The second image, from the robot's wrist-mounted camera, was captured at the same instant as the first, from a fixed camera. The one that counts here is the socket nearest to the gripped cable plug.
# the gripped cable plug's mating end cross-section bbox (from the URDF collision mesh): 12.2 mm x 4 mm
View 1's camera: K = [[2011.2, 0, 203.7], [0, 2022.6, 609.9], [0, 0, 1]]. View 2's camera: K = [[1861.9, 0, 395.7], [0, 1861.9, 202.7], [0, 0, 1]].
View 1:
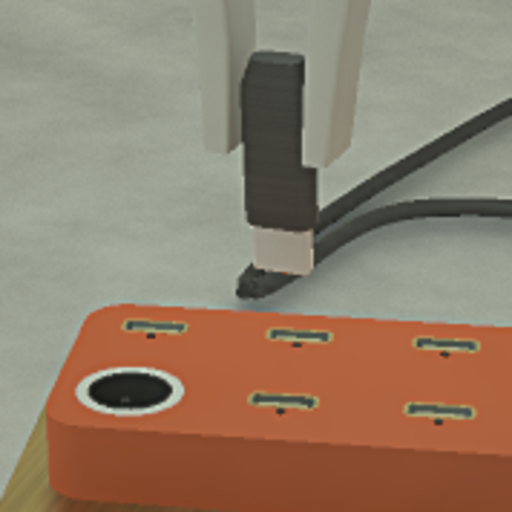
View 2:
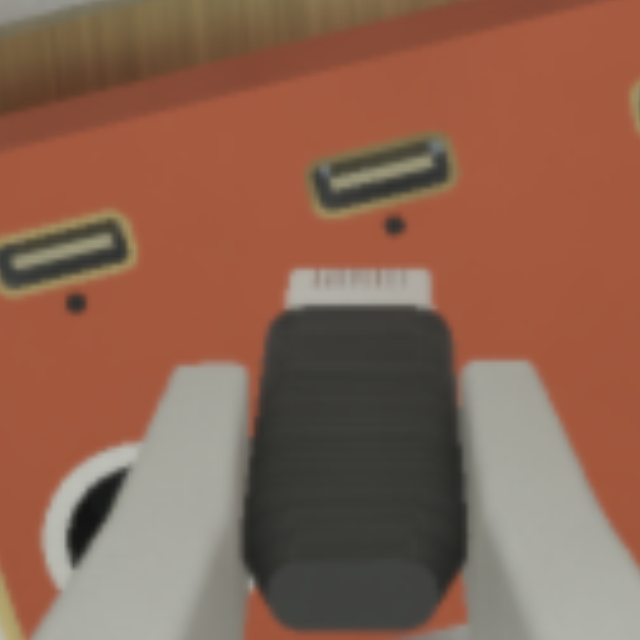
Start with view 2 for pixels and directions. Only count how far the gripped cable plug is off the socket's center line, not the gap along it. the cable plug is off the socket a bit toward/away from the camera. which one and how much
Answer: away, 5 mm

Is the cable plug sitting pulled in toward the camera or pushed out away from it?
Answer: Pushed out away from the camera, 5 mm.

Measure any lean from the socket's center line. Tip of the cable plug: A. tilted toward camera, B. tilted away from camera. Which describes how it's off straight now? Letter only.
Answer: A

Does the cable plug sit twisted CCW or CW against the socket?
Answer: It sits twisted 14° CW.

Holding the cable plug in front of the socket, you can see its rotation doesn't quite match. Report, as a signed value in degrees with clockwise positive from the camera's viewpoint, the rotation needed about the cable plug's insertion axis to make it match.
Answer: -14 degrees

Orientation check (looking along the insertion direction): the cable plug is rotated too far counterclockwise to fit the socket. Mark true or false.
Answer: False

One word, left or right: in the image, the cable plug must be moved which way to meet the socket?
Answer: right
